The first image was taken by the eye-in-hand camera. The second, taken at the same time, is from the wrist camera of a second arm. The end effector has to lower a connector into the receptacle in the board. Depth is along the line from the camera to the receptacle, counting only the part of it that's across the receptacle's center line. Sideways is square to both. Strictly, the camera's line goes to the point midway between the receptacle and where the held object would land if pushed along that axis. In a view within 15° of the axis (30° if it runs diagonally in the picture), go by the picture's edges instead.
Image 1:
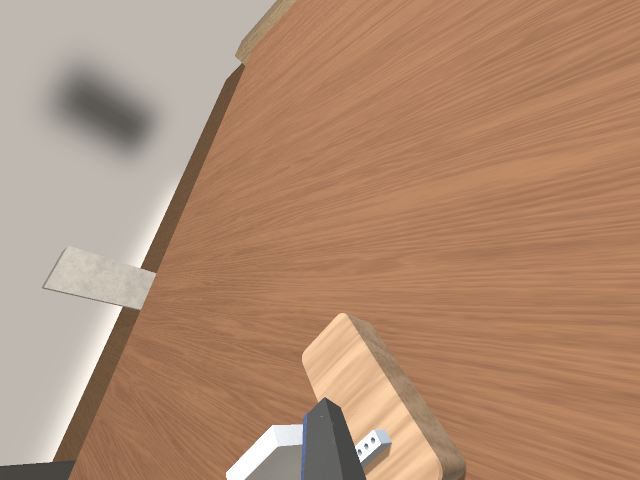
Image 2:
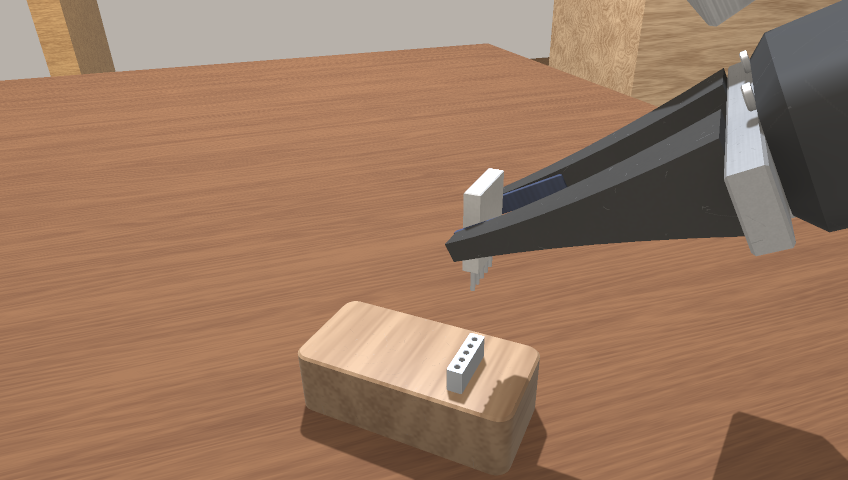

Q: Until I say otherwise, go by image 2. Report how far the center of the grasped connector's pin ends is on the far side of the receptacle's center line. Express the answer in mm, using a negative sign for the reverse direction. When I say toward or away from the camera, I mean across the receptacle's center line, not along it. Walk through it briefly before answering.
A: Image 2: tip at (481, 277), receptacle at (466, 352)
Image 1: tip at (332, 450), receptacle at (359, 452)
Let g be the gap along the axis, d the offset away from image 2's camera, and s the offset to the right in image 2
s ≈ 3.8 mm
In image 2 it looks 21.2 mm out along the axis: 0.78 g + 0.63 d - 0.01 s = 21.2
In image 1 it looks 7.7 mm out along the axis: 0.58 g - 0.59 d - 0.56 s = 7.7
Solving: g = 22.7 mm, d = 5.6 mm
=> 5.6
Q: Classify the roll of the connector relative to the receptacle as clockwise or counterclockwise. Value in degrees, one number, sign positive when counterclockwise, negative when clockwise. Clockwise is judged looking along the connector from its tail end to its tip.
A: 0
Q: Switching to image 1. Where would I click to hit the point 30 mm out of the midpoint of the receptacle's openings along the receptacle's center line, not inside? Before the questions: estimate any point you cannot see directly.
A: (298, 460)
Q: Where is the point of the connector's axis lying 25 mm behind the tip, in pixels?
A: (265, 458)
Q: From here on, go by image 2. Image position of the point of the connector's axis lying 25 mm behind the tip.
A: (484, 197)
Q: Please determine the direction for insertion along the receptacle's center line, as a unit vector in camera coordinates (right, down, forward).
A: [0.02, 0.88, 0.47]
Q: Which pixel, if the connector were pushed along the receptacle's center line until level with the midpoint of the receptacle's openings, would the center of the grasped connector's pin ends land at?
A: (479, 340)
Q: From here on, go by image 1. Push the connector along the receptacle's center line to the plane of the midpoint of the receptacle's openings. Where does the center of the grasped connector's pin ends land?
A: (374, 446)
